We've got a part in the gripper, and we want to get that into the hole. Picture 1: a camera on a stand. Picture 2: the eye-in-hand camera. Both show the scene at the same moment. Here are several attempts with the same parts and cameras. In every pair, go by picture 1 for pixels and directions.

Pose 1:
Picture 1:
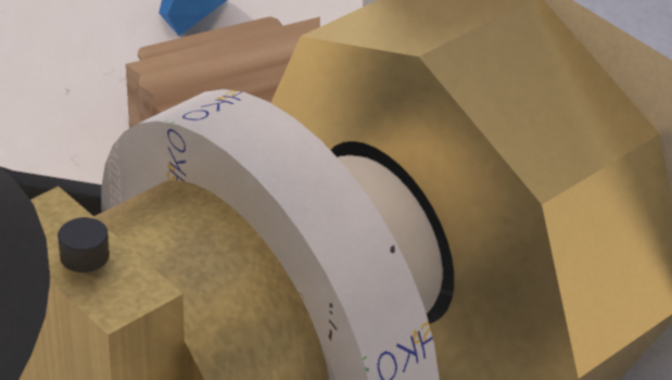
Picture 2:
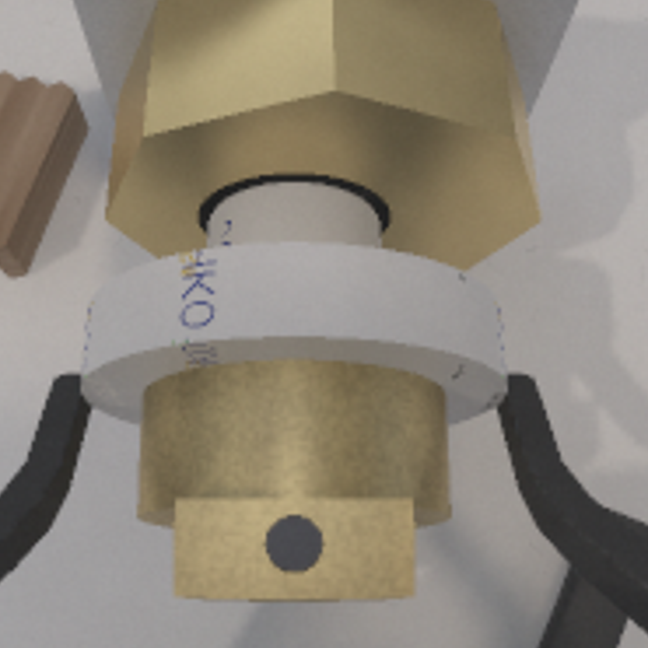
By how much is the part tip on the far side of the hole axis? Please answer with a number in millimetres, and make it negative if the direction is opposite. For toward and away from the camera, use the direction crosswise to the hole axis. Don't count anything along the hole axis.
0
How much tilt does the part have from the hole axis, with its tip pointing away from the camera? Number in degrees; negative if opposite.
0

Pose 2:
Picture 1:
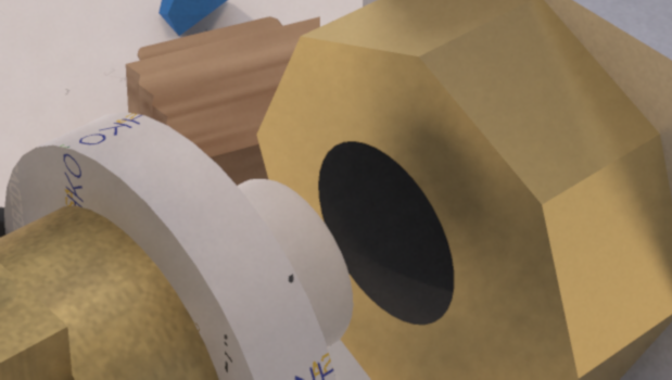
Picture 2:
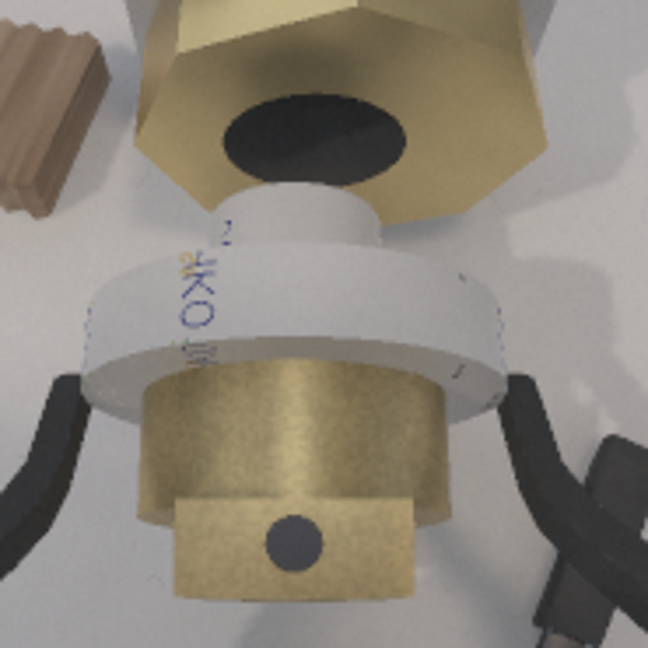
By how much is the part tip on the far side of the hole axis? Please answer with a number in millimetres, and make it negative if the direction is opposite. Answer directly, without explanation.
1
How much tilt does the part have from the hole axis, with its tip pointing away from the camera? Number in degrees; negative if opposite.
0

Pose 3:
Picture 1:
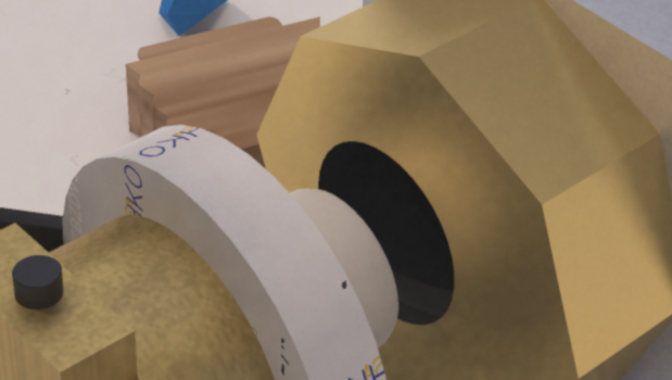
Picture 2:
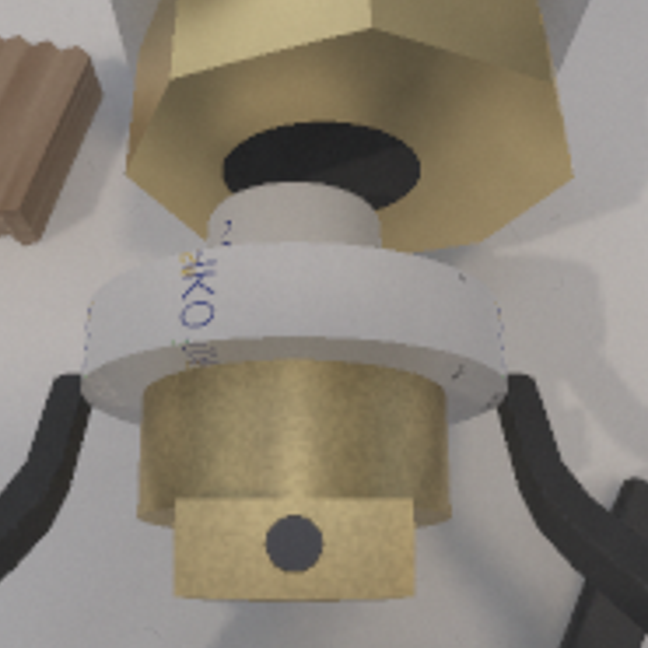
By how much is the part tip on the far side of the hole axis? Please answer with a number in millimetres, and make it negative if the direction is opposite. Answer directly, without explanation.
7
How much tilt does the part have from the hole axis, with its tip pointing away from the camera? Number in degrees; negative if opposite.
0

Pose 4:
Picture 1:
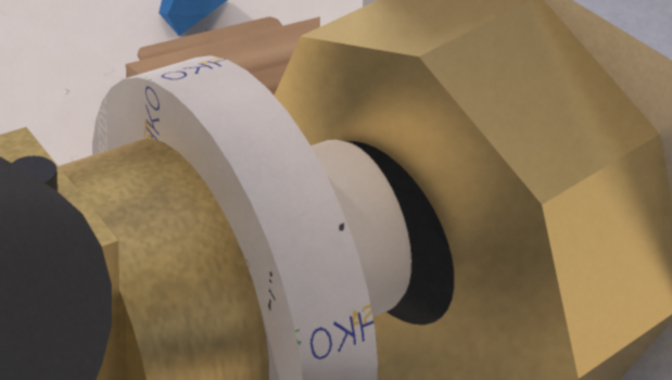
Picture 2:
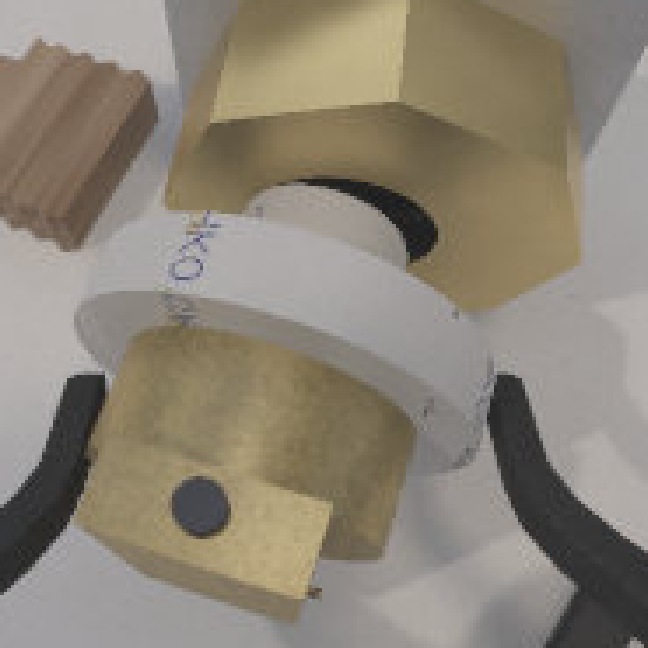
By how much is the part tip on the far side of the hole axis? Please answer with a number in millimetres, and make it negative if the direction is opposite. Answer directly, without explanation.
0
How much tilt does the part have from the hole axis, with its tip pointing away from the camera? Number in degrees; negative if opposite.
-4
